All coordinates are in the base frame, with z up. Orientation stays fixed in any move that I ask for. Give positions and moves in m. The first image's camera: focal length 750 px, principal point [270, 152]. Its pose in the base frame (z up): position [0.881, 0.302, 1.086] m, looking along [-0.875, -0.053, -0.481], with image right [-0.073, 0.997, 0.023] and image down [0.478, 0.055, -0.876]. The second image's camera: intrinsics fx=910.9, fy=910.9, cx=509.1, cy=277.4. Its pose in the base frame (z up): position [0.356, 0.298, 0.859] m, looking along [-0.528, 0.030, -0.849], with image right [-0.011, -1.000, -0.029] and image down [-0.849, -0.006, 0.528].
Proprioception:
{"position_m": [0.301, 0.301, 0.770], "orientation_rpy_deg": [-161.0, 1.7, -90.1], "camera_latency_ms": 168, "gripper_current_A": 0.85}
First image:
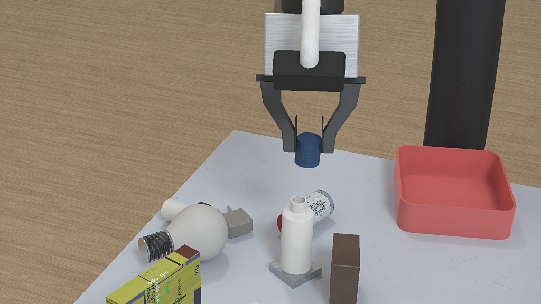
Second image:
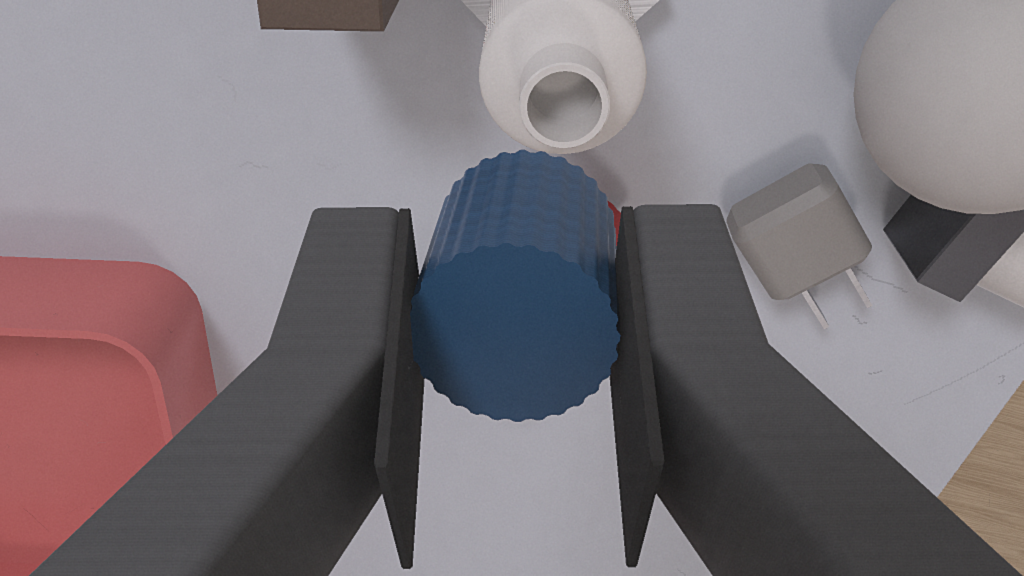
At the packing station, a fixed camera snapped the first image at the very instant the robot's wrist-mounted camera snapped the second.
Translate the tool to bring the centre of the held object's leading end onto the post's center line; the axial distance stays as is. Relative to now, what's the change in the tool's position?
[0.001, -0.006, 0.000]
